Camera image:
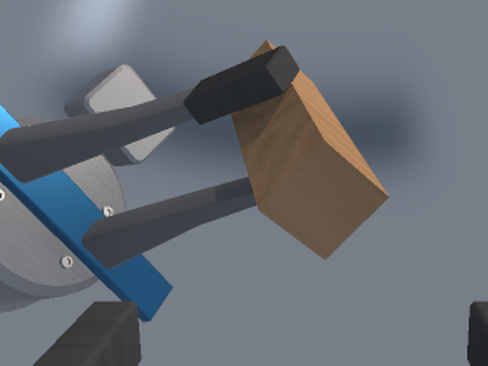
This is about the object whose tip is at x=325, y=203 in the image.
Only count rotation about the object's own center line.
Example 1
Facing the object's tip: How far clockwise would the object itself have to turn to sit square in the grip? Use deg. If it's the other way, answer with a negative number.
+13.7
